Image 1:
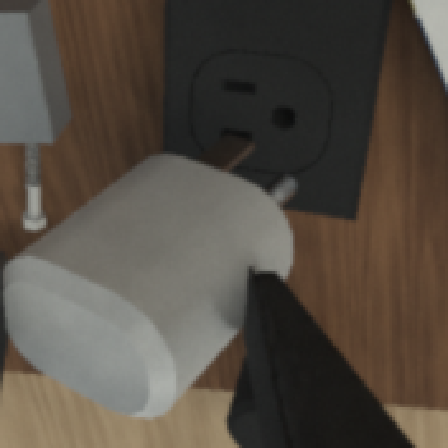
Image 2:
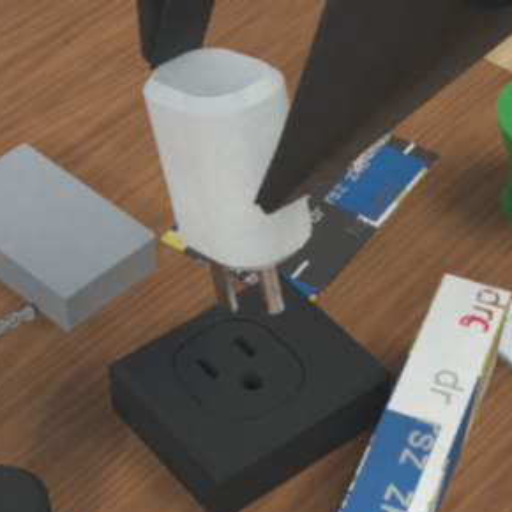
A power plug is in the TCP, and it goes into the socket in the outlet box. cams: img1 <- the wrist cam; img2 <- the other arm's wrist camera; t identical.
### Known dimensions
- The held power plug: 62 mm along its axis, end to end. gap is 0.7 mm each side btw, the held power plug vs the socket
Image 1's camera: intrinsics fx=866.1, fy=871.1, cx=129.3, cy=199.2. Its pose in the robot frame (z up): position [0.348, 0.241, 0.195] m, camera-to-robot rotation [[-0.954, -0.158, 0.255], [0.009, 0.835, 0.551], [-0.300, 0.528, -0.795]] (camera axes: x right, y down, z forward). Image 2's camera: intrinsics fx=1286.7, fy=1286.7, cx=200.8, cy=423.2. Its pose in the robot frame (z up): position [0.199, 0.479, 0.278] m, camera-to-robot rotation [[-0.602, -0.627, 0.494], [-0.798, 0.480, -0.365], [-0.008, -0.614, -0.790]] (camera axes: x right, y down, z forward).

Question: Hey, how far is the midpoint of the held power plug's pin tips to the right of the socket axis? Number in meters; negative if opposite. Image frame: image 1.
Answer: +0.0051
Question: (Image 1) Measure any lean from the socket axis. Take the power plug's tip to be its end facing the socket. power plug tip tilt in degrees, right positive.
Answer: 18
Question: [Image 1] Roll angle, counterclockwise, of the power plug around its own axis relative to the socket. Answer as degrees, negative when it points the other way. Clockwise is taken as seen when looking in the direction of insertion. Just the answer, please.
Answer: 0
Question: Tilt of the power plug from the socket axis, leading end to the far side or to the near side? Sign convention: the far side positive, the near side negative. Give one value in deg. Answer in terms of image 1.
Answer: -5
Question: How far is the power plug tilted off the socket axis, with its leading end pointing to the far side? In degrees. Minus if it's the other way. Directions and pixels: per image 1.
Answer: -5
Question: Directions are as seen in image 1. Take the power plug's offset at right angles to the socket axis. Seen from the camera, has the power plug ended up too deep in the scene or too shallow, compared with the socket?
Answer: Too shallow
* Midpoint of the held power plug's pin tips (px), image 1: [261, 174]
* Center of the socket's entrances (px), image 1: [258, 114]
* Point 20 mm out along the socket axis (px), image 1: [242, 155]
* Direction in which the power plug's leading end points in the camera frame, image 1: [0.59, -0.46, 0.66]
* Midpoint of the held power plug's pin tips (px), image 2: [260, 302]
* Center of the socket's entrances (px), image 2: [238, 368]
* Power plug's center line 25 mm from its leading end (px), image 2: [241, 215]
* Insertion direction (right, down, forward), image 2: [0.01, 0.61, 0.79]
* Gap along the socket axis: 0.0295 m
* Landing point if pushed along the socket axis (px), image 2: [257, 378]
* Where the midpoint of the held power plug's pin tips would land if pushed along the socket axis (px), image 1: [284, 110]
